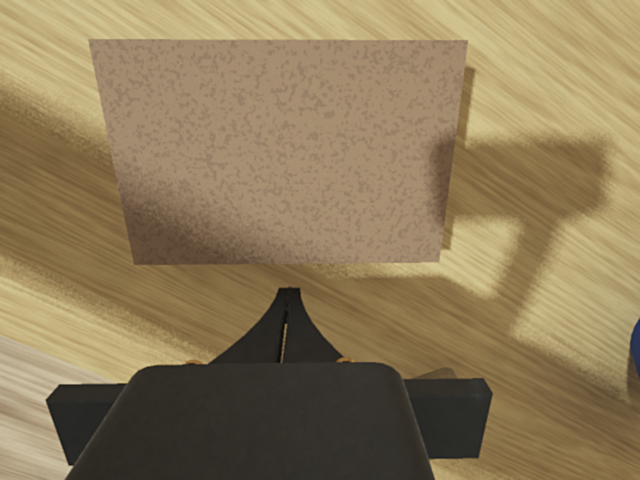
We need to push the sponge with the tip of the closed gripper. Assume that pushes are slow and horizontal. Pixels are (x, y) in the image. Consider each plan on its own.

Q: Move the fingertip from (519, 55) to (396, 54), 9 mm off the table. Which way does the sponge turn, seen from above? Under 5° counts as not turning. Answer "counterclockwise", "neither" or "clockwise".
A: counterclockwise

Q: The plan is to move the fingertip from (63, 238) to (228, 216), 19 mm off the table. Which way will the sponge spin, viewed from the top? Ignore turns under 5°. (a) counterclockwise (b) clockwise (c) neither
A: a

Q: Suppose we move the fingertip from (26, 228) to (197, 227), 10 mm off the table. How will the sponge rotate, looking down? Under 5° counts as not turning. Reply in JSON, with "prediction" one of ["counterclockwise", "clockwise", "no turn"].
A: {"prediction": "counterclockwise"}
